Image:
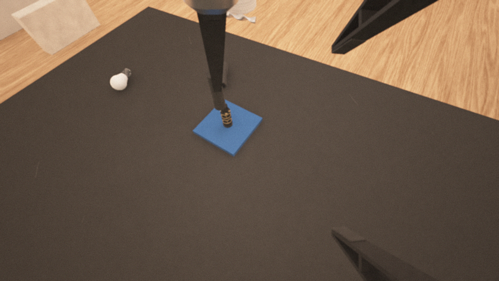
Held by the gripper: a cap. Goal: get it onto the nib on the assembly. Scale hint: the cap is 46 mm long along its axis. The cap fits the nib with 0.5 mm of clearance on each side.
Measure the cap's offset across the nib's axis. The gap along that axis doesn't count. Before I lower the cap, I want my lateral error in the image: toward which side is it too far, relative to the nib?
The left.
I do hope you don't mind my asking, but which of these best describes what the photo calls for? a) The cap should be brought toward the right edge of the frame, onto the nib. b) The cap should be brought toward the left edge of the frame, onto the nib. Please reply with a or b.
a
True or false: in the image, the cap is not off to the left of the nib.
False
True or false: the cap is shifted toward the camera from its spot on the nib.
True
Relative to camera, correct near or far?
Far
